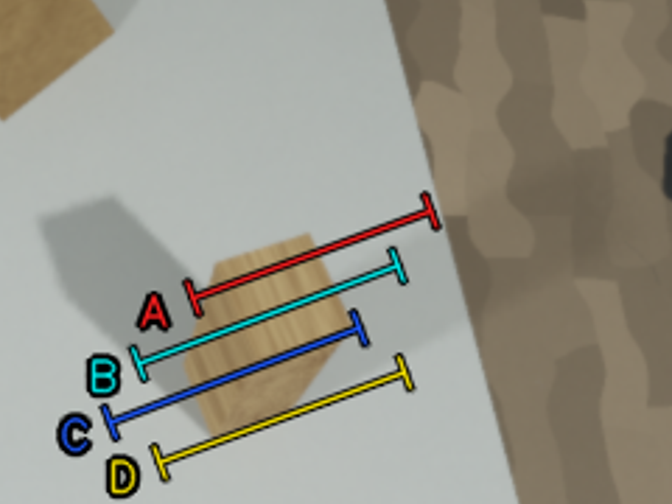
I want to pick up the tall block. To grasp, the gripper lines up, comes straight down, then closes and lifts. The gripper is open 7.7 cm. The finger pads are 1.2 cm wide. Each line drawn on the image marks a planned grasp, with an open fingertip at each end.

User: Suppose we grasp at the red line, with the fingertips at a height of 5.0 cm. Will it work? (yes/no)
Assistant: no
